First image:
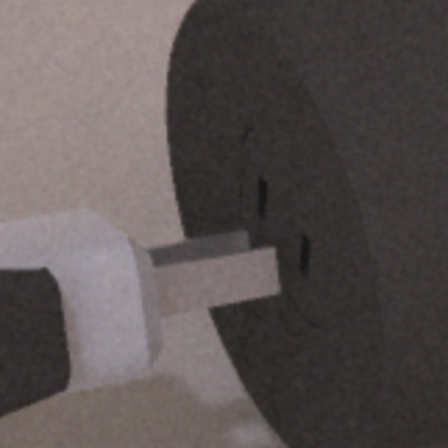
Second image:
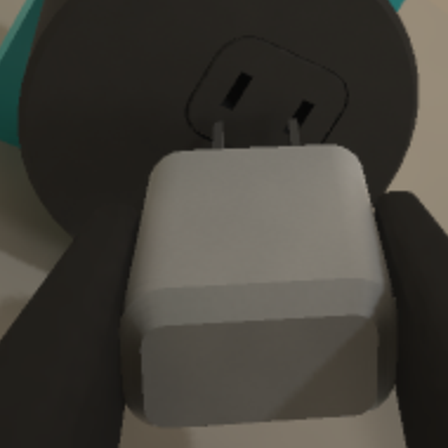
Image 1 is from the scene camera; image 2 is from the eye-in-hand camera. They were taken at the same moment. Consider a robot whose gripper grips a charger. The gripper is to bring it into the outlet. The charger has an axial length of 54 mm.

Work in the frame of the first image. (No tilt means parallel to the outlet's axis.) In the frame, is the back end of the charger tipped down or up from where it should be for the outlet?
up

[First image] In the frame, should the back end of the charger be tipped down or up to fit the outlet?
down

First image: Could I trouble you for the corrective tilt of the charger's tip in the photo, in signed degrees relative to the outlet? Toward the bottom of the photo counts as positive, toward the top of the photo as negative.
-6°

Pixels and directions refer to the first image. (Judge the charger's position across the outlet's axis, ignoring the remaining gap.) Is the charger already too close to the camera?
No

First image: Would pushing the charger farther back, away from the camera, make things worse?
Yes

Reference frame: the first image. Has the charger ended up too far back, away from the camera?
Yes

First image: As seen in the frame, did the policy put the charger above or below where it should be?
Below

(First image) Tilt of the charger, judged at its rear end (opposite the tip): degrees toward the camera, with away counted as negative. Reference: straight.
-5°

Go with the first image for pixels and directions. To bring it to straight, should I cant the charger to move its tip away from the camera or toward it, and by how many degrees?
Tip away from the camera, 5°

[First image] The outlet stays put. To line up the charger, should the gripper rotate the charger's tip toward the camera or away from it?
Rotate the tip 5° away from the camera.
